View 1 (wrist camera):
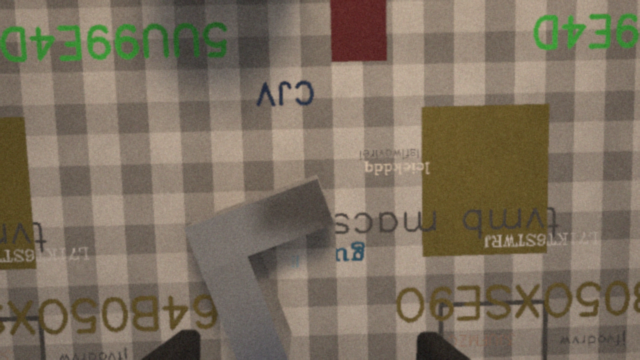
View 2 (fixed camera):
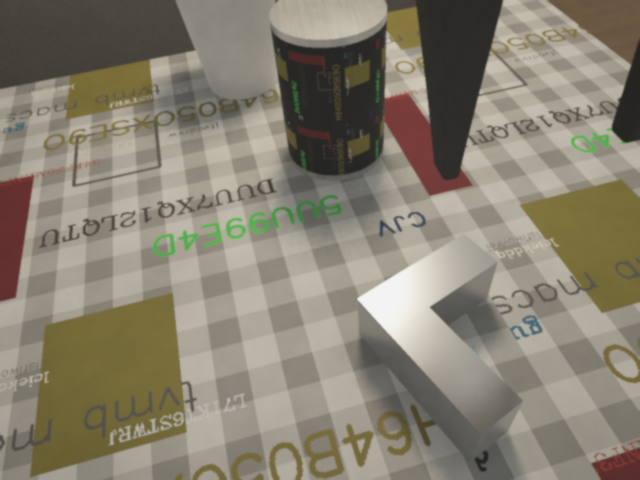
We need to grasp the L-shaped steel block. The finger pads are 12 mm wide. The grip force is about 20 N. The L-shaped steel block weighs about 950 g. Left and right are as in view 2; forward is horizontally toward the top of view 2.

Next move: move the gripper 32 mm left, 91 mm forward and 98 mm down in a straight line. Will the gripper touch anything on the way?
No
